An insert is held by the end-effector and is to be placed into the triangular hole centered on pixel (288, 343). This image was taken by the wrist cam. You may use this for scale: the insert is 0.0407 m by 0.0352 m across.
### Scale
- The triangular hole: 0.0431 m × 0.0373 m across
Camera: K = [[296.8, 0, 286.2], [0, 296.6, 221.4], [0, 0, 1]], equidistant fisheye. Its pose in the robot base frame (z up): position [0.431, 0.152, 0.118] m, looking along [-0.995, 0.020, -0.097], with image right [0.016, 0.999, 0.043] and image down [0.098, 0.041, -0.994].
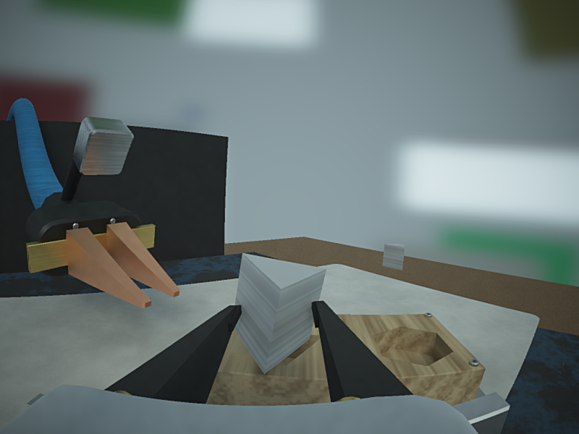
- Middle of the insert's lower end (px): (268, 344)
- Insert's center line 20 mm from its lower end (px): (275, 308)
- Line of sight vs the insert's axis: 57°
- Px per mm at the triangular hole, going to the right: 1.7
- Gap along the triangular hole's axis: 14.0 mm
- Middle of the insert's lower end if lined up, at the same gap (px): (289, 321)
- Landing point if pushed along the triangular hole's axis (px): (268, 367)
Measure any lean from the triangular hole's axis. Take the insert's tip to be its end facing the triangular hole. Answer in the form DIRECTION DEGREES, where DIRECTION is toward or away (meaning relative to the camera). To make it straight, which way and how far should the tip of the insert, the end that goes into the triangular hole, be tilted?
toward 4
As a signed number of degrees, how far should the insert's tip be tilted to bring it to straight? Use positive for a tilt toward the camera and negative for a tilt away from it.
+4°
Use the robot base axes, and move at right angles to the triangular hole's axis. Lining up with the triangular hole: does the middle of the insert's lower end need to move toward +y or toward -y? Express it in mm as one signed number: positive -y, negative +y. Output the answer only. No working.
-10.5
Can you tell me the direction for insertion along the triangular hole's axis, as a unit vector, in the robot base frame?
[0.00, 0.00, -1.00]
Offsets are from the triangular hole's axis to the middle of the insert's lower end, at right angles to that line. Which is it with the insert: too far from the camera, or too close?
Too close to the camera, 27.4 mm.
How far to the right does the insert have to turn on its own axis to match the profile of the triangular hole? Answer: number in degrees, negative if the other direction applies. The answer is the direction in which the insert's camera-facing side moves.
-2
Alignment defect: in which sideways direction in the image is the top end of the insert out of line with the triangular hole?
Right
